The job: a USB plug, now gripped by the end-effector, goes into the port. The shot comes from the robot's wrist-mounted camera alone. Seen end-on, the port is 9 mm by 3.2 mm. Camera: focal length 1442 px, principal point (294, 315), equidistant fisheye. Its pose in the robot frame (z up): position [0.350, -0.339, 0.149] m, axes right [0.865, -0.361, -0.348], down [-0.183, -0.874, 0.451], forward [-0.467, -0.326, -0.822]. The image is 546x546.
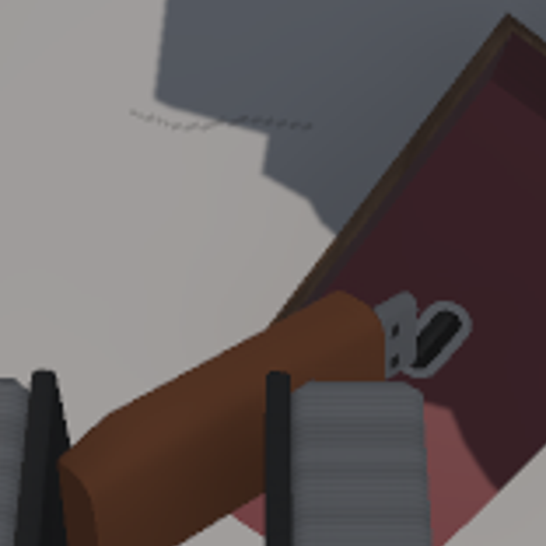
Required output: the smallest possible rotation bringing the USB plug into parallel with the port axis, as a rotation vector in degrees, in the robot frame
[9, 29, 1]
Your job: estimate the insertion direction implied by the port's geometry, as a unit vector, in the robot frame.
[-0.04, 0.06, -1.00]
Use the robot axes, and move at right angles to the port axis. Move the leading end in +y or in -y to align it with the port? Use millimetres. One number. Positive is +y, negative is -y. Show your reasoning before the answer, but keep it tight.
Move right ≈ 2.7 mm, along [0.76, -0.65, -0.07]
Move away from the camera ≈ 9.3 mm, along [-0.65, -0.76, -0.02]
y: 2.7 × -0.65 + 9.3 × -0.76 = -8.8 mm
Answer: -8.8
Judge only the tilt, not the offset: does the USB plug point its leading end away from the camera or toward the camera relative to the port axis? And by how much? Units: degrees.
toward, 13 degrees
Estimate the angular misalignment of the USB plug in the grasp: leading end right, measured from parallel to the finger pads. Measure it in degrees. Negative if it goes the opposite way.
+48
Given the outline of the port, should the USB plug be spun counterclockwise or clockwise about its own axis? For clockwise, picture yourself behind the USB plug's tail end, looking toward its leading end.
clockwise
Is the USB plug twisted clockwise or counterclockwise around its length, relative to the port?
counterclockwise
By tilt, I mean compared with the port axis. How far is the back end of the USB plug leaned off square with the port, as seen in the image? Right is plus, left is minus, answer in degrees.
-28°
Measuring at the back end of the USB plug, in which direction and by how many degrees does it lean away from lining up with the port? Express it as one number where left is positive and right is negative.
+28°
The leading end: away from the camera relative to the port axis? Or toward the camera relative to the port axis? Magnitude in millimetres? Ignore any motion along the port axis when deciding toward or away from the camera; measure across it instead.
toward, 9.3 mm
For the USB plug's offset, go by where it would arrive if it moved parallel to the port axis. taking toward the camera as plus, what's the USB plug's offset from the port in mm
+9.3 mm
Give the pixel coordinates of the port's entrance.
(432, 340)
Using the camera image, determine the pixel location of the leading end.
(409, 327)
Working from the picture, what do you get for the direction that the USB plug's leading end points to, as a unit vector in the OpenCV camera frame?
[0.73, -0.40, 0.55]
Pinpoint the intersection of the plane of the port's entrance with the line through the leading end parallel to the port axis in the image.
(437, 262)
